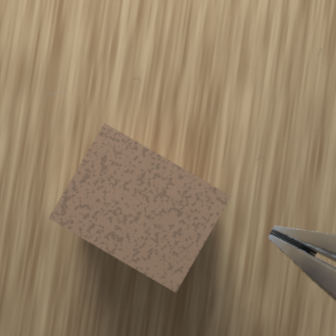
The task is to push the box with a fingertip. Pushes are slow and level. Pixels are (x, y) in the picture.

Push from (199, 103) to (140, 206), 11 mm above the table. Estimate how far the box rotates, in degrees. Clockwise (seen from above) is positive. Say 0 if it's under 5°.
0
